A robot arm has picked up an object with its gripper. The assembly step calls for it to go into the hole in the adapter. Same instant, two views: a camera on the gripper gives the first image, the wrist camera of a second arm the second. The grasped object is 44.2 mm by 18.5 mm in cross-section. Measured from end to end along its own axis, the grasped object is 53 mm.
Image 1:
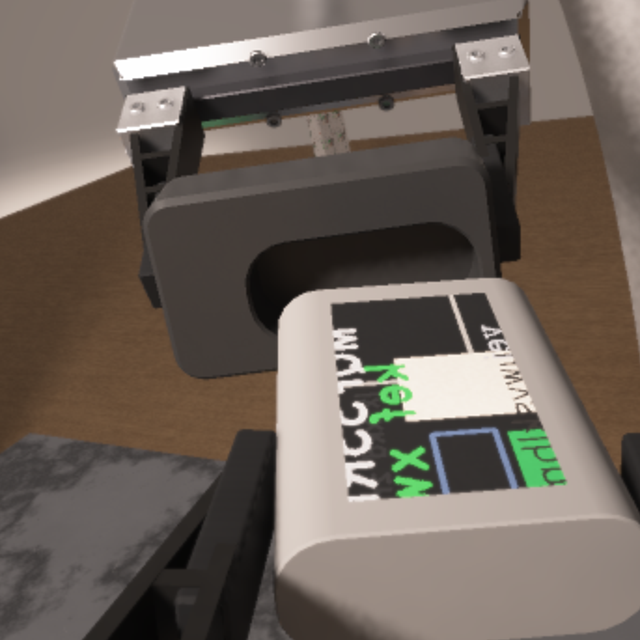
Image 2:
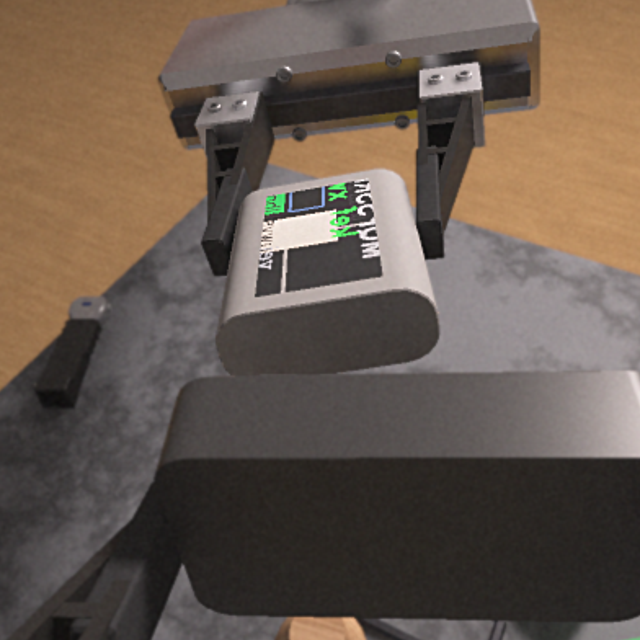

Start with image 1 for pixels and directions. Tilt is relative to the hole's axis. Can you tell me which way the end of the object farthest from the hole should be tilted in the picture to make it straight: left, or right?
Left
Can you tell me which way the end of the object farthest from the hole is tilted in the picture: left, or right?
Right
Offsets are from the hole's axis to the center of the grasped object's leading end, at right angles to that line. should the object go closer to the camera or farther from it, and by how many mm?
farther from the camera, 4.4 mm
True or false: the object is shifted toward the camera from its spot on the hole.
True
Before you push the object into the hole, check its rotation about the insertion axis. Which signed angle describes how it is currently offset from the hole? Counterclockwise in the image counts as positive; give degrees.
-6°
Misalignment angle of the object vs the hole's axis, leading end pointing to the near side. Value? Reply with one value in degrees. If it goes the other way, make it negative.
+5
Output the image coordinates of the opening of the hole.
(363, 285)
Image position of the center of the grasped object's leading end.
(405, 328)
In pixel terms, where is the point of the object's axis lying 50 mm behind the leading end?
(460, 563)
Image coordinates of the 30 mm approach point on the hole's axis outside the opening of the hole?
(363, 360)
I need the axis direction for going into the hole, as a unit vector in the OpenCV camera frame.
[0.04, -0.29, 0.96]
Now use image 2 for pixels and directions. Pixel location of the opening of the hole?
(367, 468)
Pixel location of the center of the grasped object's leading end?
(327, 339)
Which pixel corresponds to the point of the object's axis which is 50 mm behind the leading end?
(324, 216)
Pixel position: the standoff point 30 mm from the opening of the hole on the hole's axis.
(368, 342)
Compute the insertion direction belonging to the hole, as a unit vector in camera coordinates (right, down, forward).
[-0.06, 0.60, -0.80]
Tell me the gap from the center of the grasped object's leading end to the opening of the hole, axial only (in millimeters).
27.3 mm
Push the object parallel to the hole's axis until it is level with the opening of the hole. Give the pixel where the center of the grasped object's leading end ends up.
(319, 455)
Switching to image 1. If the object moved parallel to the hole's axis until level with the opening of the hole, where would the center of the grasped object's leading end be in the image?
(399, 264)
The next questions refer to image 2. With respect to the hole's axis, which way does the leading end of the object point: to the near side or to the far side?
Near side
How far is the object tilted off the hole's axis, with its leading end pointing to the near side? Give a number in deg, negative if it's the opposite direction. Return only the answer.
+6
